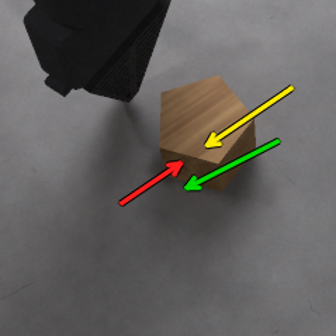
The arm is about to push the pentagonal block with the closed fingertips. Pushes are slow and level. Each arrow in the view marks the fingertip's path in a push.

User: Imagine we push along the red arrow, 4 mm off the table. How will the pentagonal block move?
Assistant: It slides along with almost no turn.
